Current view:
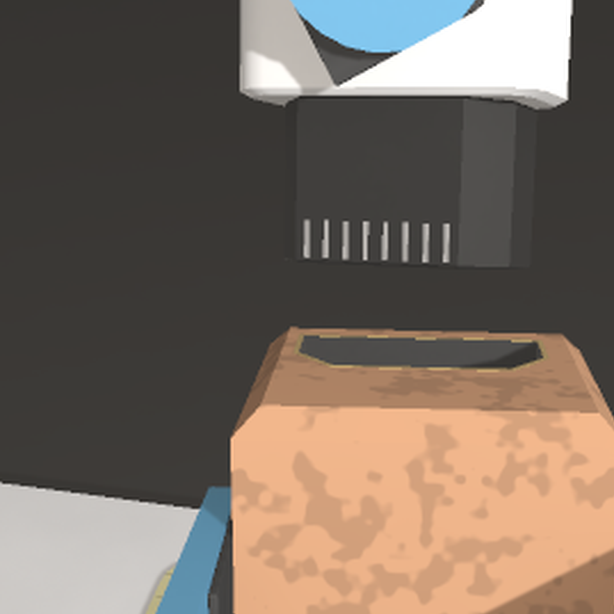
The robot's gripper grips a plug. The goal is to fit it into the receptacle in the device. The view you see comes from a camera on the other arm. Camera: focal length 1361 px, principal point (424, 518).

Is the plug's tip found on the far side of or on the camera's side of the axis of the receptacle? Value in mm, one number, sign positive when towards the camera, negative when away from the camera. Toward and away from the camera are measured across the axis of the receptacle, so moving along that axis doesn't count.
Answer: -3.1
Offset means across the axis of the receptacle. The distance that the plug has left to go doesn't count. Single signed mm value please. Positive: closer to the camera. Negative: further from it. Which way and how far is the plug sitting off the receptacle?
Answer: -3.1
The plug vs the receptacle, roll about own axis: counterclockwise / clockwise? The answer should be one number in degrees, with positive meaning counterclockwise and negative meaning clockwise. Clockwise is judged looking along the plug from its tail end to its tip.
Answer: -21
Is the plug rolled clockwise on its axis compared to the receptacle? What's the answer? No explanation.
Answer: yes
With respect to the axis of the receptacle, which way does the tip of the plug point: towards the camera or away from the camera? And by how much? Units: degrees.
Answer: towards, 9 degrees
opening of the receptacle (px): (421, 352)
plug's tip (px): (397, 264)
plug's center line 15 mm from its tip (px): (402, 105)
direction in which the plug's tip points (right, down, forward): [-0.03, 0.98, 0.20]
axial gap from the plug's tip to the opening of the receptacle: 8.0 mm
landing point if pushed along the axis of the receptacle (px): (396, 344)
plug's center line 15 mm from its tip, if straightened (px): (400, 105)
